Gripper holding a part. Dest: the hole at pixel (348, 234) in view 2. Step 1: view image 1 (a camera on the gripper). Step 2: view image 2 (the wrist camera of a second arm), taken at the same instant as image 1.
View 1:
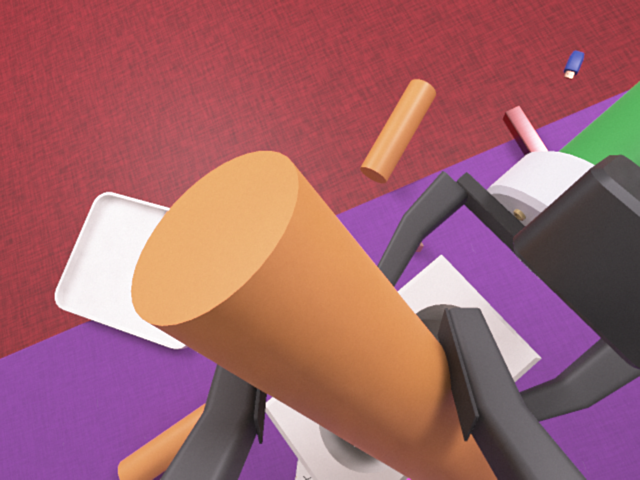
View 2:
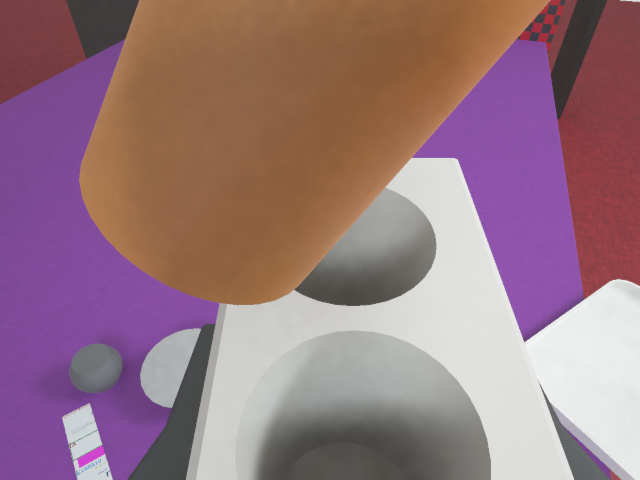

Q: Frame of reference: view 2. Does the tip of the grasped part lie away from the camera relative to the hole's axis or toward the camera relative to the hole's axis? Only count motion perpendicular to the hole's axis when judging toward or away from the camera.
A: Toward
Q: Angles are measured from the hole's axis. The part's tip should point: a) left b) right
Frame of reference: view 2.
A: b
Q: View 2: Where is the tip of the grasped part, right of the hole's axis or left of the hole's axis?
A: Left
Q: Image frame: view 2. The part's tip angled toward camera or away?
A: toward
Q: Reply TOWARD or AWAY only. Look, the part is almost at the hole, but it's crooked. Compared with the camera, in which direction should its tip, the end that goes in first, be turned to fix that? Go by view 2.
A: AWAY
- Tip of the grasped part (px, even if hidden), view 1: [454, 442]
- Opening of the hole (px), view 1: [365, 420]
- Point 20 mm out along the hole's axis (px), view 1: [363, 427]
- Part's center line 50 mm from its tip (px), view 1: [380, 377]
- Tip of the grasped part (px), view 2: [210, 206]
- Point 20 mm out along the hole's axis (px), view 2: [354, 146]
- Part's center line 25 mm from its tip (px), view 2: [321, 24]
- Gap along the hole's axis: 23 mm
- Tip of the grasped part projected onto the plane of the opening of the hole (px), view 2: [236, 314]
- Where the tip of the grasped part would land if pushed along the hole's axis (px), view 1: [443, 432]
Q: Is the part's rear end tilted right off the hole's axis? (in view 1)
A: No
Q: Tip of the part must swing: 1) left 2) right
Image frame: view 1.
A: 1
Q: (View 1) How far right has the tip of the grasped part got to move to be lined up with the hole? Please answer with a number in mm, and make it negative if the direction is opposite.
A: -26
